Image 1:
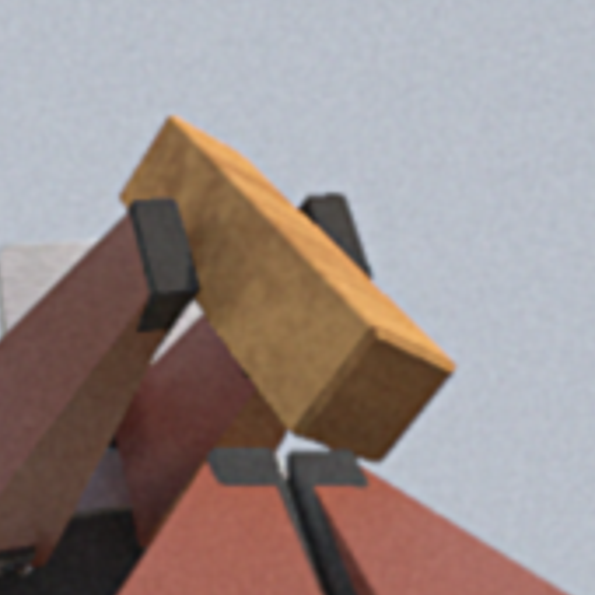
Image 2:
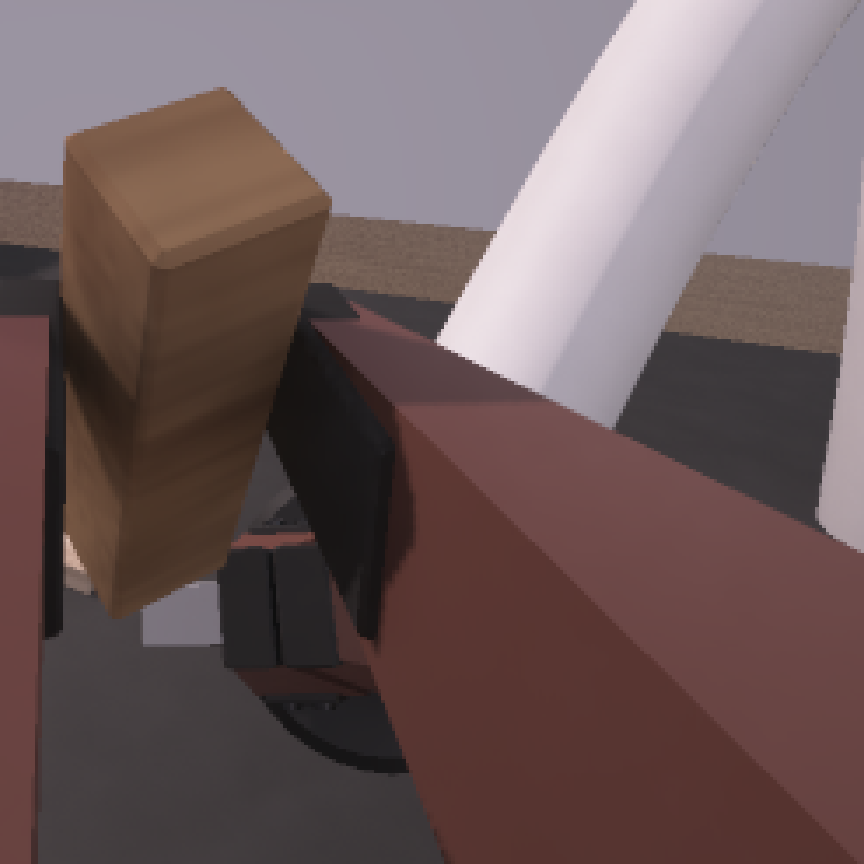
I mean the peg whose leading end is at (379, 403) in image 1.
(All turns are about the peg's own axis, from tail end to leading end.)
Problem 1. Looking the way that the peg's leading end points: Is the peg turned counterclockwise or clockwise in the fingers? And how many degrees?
Counterclockwise, 27°

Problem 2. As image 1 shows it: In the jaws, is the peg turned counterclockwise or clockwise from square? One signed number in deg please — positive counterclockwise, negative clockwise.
-27

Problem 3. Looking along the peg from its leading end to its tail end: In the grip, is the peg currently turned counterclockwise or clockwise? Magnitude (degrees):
Clockwise, 27°

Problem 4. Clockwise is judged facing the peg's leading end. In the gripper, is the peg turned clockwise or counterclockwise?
Clockwise
